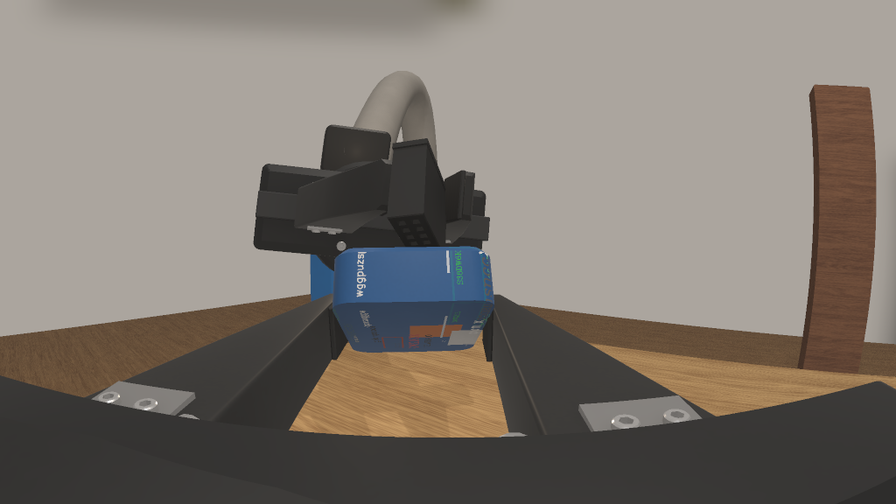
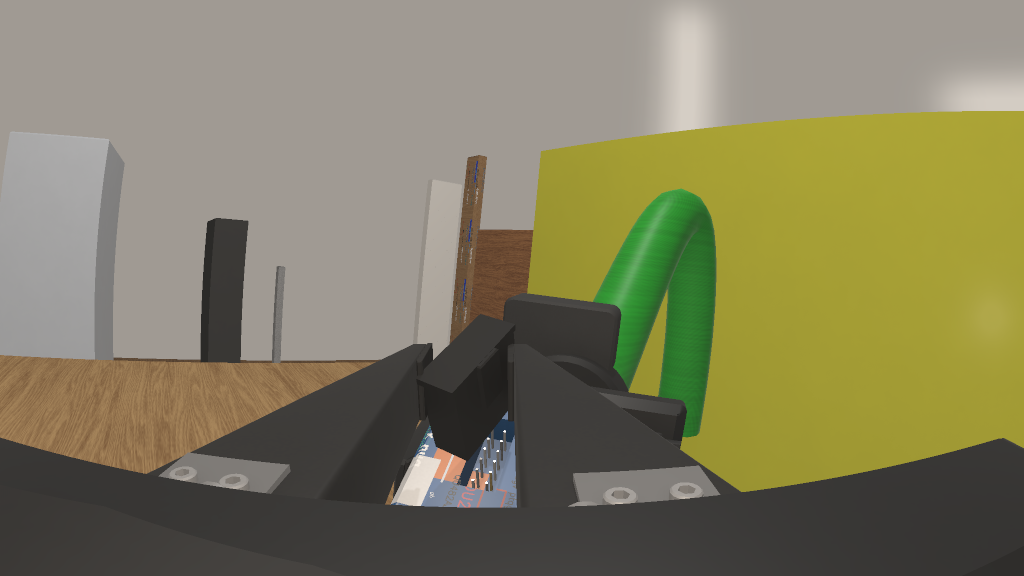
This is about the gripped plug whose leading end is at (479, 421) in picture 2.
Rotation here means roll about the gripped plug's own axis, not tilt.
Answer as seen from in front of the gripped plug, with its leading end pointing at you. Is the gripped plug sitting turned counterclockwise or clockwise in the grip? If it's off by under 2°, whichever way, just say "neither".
counterclockwise
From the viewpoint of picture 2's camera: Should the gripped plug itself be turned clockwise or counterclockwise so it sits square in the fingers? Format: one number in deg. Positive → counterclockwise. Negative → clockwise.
31
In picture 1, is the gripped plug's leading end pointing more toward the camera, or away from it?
toward
